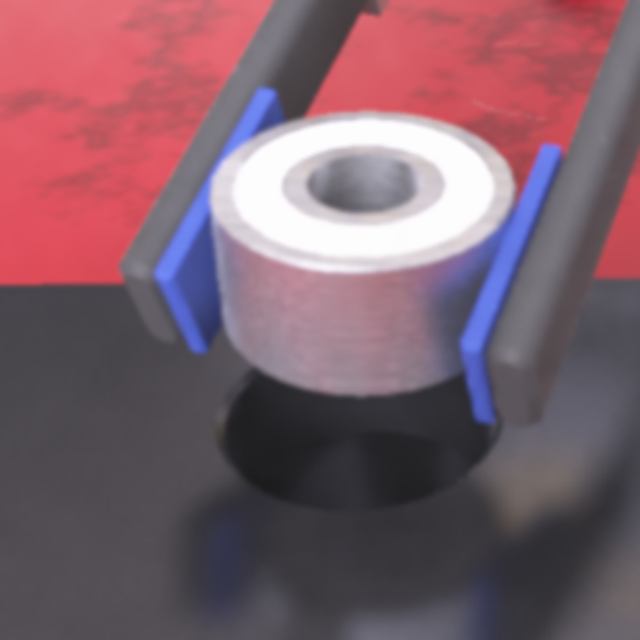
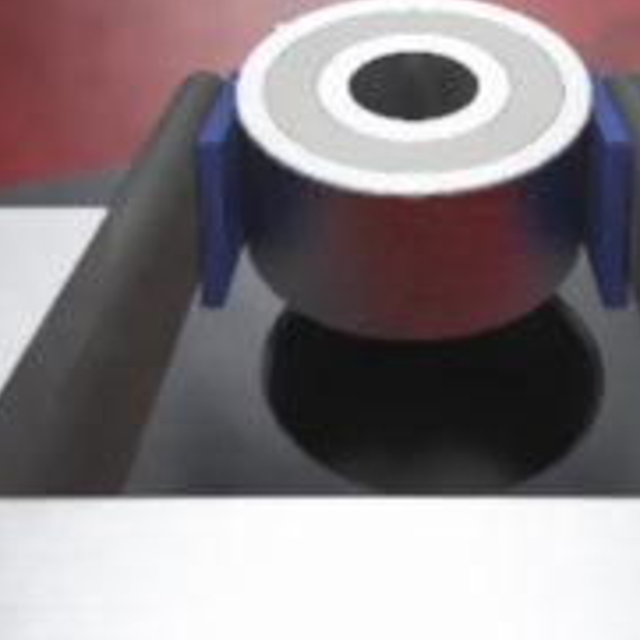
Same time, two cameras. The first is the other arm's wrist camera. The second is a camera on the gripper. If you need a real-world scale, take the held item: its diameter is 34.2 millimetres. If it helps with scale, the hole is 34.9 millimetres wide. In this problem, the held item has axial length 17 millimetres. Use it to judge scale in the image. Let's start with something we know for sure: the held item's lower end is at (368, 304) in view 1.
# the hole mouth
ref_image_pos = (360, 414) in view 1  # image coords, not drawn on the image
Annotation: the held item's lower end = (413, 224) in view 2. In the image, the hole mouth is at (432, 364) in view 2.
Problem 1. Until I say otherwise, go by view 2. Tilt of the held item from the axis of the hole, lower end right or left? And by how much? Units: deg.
right, 2 deg
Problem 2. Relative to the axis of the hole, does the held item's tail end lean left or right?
left
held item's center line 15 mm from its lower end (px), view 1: (364, 197)
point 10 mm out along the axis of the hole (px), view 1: (356, 351)
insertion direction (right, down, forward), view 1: [-0.01, 0.82, 0.58]
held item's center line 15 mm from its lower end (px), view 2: (413, 100)
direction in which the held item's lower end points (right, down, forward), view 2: [0.00, 0.85, 0.52]
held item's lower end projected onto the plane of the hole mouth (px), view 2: (407, 356)
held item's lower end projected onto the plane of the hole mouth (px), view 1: (376, 423)
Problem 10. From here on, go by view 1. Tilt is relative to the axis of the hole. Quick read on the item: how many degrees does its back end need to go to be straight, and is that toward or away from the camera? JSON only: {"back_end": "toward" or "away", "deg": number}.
{"back_end": "away", "deg": 2}
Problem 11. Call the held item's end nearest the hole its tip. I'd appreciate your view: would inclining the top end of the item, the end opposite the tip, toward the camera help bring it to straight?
No
